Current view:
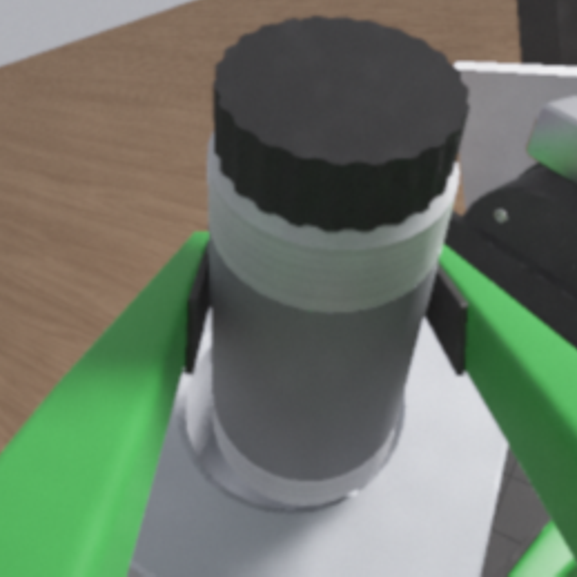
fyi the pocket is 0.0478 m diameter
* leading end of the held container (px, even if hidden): [304, 406]

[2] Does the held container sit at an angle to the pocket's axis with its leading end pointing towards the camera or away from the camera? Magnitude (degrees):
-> away, 6 degrees

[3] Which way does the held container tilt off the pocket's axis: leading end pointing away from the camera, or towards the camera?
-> away
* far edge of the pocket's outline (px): [296, 304]
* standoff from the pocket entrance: 2.6 mm
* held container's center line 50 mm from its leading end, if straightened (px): [313, 228]
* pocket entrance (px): [292, 388]
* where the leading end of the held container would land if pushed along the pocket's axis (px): [303, 414]

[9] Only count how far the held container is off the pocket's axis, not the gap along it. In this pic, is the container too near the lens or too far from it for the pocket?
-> Too near

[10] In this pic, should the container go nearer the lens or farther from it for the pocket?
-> Farther

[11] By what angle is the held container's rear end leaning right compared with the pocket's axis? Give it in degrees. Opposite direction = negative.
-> 2

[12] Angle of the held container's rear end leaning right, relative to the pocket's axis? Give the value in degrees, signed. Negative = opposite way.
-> 2
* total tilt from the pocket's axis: 6 degrees
